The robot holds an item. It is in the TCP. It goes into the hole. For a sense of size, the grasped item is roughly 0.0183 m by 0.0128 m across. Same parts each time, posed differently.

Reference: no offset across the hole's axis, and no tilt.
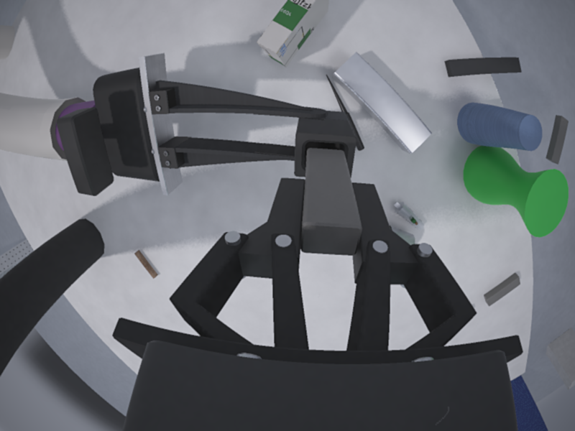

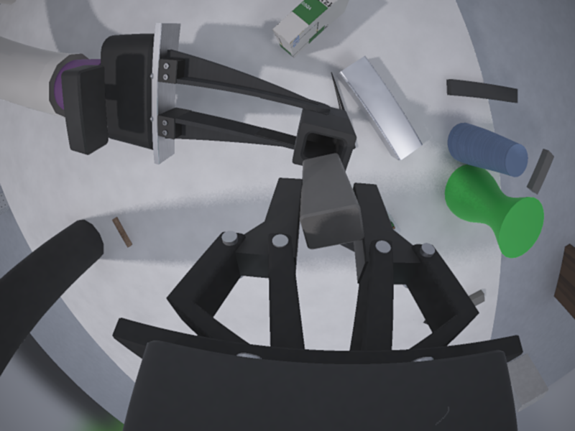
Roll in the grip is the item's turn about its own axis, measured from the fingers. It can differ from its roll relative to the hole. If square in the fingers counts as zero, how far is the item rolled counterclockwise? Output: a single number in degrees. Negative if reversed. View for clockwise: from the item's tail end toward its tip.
17
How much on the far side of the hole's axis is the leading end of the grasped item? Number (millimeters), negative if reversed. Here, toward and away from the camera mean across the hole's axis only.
5
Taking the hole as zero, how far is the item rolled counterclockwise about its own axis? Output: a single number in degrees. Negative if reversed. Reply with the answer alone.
27
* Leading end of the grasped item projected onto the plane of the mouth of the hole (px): [322, 157]
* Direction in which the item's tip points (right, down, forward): [0.07, -0.46, 0.88]
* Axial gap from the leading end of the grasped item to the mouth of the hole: 13 mm

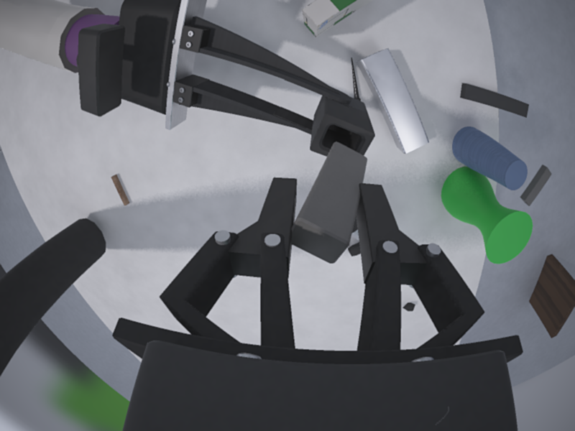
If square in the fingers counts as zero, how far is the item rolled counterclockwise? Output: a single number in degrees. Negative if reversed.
-19
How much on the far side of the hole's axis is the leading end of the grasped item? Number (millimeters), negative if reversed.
-1
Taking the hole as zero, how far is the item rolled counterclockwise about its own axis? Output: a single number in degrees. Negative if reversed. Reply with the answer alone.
-1
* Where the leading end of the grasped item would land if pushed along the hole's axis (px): [344, 140]
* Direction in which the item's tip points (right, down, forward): [0.33, -0.60, 0.72]
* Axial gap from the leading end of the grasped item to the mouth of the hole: 20 mm

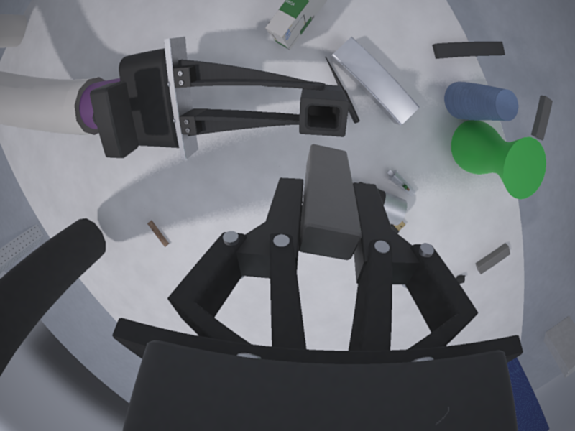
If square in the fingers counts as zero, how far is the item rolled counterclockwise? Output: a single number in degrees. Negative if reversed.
-8
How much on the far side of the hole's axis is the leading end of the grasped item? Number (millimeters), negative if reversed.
6
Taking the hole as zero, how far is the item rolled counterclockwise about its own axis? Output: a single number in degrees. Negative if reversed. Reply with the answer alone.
-8
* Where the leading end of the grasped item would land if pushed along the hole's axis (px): [323, 126]
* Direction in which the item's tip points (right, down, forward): [0.10, -0.62, 0.78]
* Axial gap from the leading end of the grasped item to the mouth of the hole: 46 mm

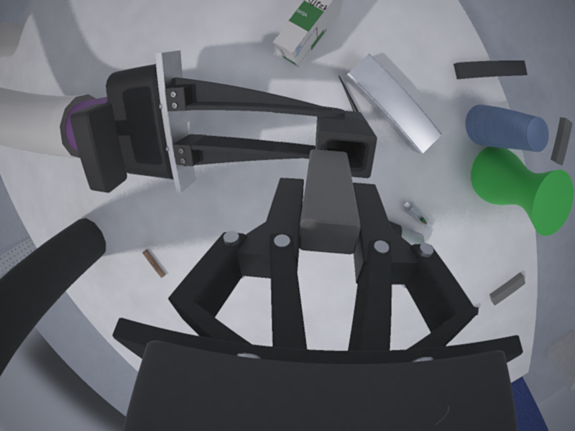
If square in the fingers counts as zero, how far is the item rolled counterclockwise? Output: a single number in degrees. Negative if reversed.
0
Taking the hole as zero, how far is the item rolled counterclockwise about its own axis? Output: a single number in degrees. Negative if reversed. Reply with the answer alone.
0
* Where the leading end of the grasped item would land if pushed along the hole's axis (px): [327, 156]
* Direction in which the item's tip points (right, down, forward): [0.12, -0.56, 0.82]
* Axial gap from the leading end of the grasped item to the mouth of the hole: 7 mm

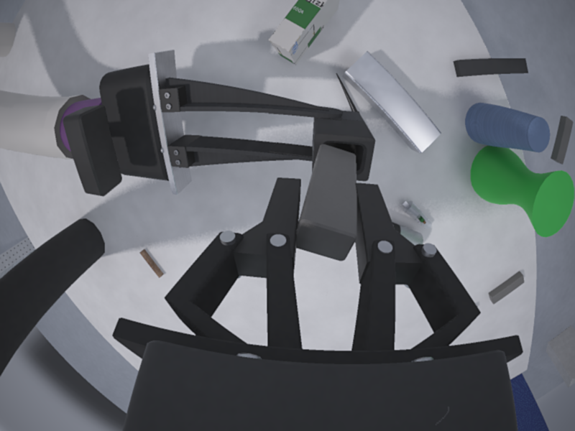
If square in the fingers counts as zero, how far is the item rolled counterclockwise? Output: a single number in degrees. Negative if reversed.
-12
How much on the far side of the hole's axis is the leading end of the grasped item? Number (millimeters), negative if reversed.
-2
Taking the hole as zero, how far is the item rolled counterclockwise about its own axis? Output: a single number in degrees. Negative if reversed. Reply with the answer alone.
-12
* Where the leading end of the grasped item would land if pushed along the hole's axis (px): [334, 156]
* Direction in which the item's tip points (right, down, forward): [0.20, -0.60, 0.77]
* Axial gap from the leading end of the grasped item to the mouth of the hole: 4 mm
